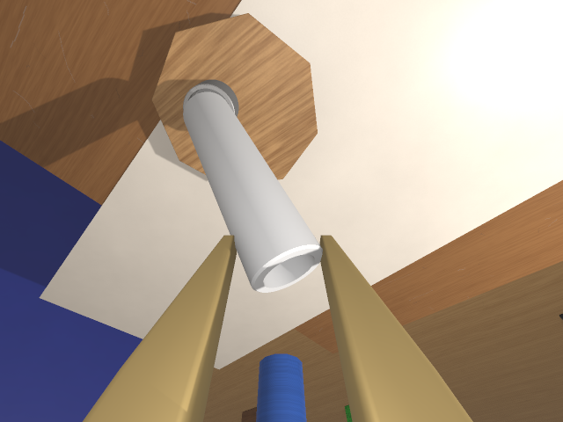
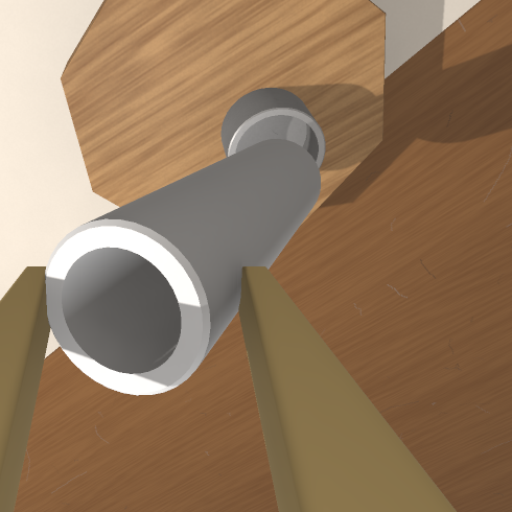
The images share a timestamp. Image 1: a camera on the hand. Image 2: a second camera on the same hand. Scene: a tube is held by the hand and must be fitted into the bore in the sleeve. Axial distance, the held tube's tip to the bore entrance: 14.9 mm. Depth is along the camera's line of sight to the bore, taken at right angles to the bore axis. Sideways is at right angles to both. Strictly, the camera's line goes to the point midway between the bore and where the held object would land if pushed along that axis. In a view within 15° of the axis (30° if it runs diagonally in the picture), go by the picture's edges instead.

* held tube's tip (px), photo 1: (207, 115)
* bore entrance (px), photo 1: (209, 112)
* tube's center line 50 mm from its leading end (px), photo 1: (239, 175)
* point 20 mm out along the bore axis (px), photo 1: (200, 121)
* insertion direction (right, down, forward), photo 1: [0.00, -0.57, 0.82]
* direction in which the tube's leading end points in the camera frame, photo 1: [-0.42, -0.72, 0.56]
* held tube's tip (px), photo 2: (275, 182)
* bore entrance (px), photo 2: (276, 154)
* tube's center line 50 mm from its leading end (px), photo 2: (224, 225)
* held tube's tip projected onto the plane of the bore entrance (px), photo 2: (266, 159)
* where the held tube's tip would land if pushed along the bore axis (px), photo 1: (213, 109)
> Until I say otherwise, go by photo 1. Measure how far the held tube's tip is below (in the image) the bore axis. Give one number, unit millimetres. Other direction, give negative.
-2
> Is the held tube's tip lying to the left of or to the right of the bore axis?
right
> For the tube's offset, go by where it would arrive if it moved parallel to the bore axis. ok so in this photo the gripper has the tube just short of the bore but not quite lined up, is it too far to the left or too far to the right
too far to the right
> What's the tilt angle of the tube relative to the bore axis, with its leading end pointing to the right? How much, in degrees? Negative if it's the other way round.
-24.6
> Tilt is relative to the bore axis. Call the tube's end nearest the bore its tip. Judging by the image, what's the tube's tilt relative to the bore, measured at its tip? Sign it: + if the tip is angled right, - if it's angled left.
-24.6°
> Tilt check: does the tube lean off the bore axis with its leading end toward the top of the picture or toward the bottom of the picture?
up
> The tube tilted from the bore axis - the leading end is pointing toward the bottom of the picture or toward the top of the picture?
up
